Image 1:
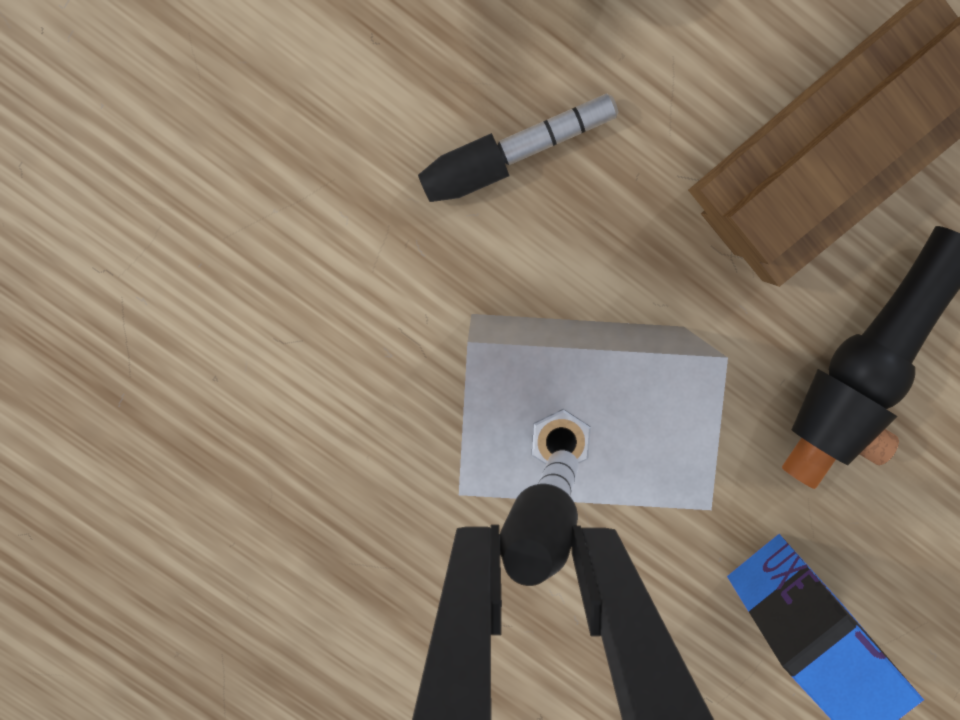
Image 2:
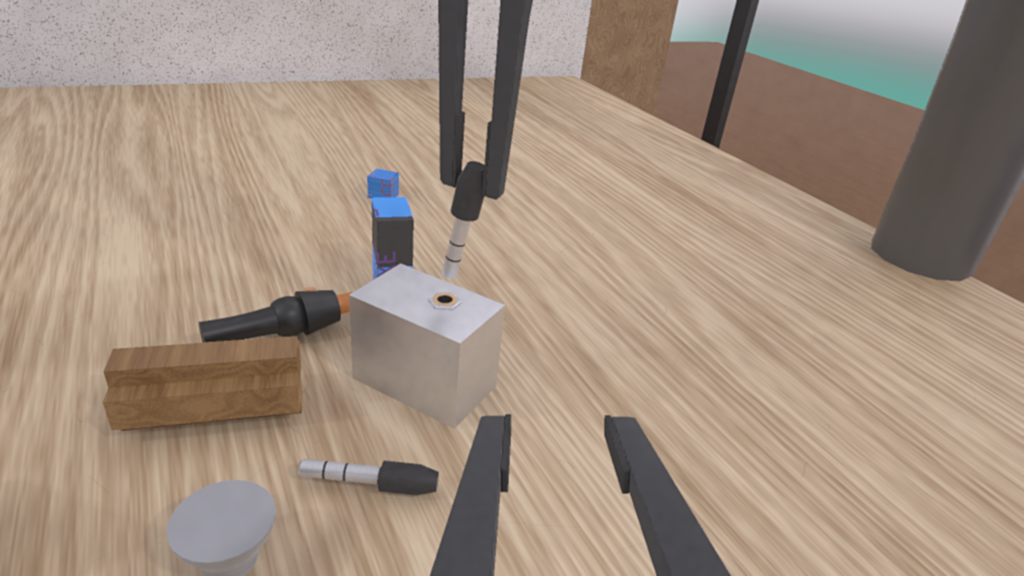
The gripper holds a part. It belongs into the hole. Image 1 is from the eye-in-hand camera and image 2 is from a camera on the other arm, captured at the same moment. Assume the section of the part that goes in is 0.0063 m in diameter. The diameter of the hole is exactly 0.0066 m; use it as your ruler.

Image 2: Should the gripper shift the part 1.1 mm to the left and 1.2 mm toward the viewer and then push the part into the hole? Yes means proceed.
No. Tilt the part's tail end 9° to the left and 5° away from the viewer, pivoting on its tip. Then make that move, and slide it straight in.
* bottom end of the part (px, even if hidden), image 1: (563, 464)
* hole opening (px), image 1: (561, 442)
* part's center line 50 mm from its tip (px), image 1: (528, 561)
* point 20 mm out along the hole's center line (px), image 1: (569, 470)
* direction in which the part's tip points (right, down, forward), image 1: [0.19, -0.17, 0.97]
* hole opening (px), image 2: (444, 299)
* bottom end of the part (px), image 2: (448, 275)
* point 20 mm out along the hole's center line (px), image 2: (447, 257)
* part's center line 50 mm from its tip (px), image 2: (476, 167)
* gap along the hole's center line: 10.9 mm
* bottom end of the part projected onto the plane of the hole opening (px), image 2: (447, 297)
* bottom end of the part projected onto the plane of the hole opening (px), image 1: (559, 449)

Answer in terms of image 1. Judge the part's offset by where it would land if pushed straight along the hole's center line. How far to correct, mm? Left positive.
-0.8 mm

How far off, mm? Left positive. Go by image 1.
0.8 mm
